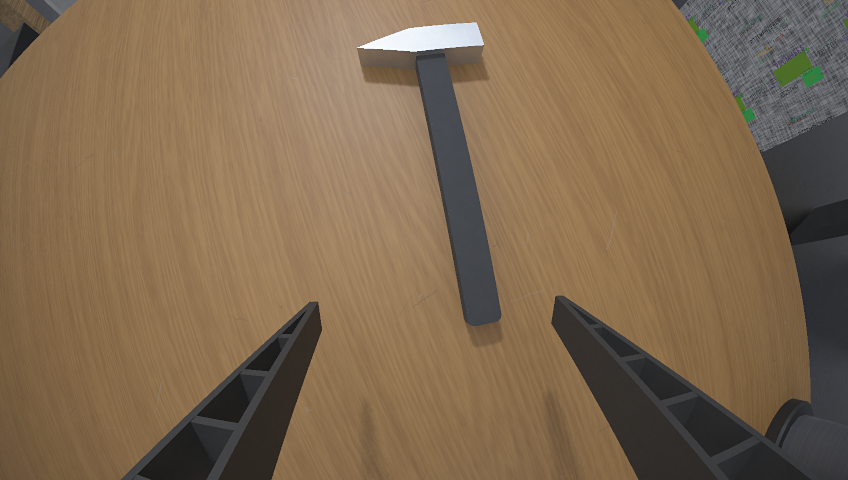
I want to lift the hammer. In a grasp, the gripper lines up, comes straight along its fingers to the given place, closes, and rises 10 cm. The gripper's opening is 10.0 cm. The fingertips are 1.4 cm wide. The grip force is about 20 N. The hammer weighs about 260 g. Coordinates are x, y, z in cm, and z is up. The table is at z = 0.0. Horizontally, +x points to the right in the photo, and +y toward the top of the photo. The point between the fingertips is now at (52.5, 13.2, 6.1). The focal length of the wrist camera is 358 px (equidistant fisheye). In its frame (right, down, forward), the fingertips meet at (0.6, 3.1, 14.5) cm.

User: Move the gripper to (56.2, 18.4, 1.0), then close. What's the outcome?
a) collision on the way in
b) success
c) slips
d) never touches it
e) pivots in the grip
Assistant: e

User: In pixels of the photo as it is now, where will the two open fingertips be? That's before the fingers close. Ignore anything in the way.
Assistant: (410, 218) and (574, 217)

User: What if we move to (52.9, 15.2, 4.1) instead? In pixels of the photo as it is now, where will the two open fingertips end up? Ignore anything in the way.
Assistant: (339, 271) and (544, 267)

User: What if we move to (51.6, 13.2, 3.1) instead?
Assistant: (318, 311) and (514, 307)

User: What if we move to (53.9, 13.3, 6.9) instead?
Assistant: (349, 317) and (589, 307)

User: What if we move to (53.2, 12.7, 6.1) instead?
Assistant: (337, 328) and (568, 320)

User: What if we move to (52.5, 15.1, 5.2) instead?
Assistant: (325, 272) and (545, 268)

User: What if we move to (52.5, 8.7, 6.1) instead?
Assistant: (323, 417) and (550, 408)
